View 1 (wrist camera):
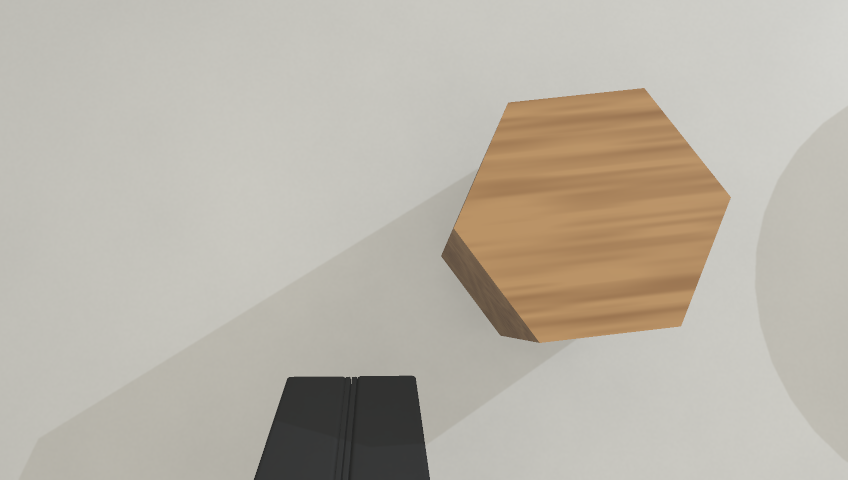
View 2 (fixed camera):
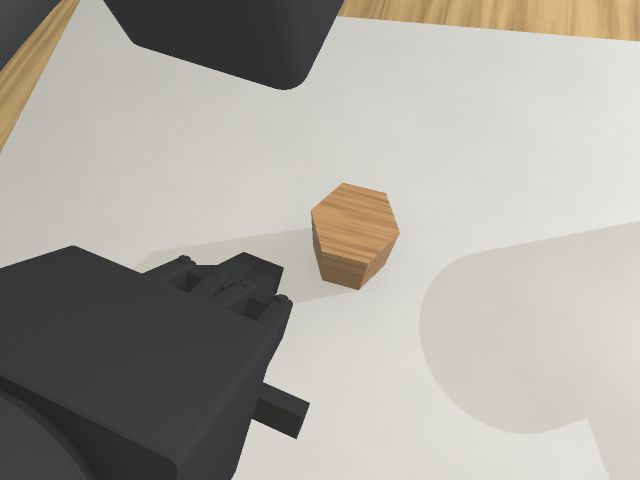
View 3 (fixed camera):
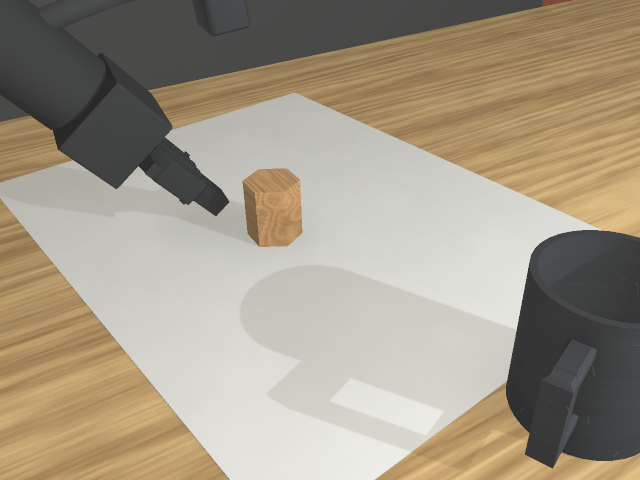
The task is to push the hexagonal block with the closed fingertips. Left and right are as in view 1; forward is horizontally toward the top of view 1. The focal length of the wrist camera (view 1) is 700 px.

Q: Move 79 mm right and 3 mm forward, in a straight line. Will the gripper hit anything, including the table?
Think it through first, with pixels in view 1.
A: Path of the gripper's tip: (353, 407) to (816, 387)
Height above the table: 14 mm to 14 mm
Nothing is in the way.
Answer: No.

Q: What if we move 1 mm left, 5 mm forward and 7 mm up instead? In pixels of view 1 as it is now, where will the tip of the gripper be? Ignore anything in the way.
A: (343, 379)
